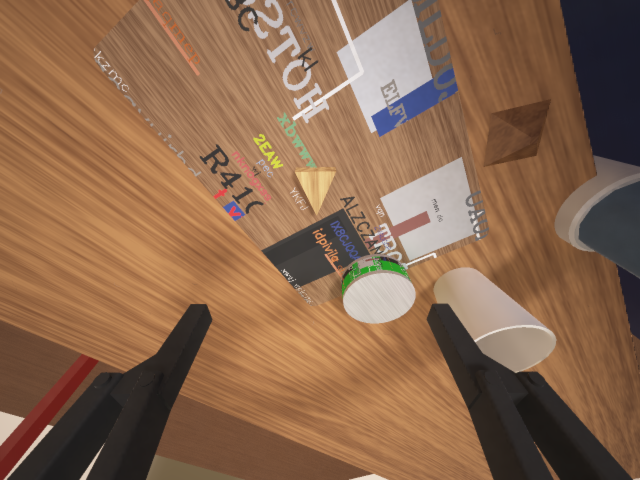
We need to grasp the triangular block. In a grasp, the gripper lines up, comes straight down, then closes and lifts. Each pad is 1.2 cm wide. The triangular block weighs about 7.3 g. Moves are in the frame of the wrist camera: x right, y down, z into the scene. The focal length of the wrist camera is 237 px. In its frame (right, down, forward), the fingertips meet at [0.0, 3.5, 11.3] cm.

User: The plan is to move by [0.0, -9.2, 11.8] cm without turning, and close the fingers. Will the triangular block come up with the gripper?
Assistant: Yes.

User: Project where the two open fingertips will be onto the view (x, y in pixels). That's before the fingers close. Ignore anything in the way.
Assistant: [266, 181] and [373, 180]

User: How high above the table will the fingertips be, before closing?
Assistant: 0.6 cm

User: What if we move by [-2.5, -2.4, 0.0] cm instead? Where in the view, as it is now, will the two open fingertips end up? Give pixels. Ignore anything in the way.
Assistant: [157, 262] and [376, 262]

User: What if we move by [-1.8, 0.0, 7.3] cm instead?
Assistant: [230, 284] and [363, 283]
